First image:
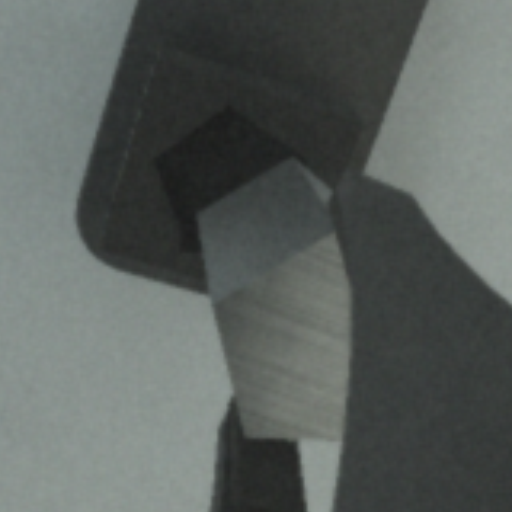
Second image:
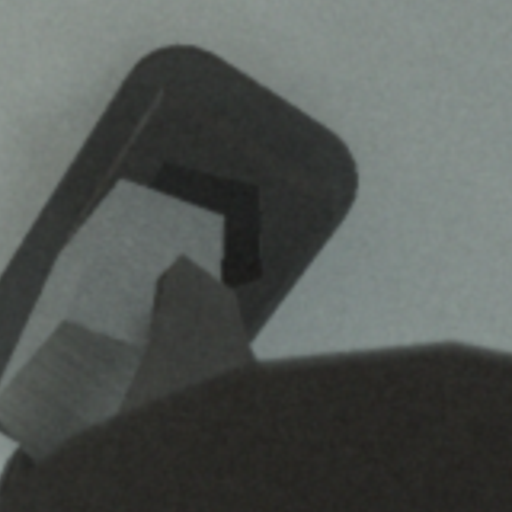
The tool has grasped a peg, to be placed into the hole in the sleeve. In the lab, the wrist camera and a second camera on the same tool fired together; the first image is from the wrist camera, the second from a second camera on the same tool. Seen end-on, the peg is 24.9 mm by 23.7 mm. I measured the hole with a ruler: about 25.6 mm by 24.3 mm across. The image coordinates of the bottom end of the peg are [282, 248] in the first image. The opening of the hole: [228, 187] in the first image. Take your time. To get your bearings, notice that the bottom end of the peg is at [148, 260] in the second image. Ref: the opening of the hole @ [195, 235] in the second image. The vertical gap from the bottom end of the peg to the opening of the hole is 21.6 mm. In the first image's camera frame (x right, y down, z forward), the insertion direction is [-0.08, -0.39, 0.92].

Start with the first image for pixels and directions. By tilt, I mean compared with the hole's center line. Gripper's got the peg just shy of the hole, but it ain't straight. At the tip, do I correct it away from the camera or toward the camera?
Toward
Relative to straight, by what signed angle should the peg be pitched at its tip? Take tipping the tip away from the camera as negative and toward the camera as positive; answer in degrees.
+5°
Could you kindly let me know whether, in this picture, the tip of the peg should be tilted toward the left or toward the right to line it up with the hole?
The tip should be tilted toward the right.
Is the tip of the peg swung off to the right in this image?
No.
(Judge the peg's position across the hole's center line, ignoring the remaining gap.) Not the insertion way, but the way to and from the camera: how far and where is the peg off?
3.2 mm too far from the camera
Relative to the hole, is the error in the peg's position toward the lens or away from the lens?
Away from the lens
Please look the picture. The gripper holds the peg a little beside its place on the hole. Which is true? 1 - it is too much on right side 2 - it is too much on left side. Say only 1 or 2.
1
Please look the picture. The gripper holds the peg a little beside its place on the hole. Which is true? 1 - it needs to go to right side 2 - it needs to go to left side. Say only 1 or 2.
2
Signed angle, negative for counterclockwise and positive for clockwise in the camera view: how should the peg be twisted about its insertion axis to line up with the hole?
-5°
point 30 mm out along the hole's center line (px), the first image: [235, 255]
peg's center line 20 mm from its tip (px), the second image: [128, 328]
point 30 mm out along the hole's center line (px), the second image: [188, 309]
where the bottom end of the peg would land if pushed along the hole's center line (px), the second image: [157, 212]
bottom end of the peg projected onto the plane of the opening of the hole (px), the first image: [272, 200]
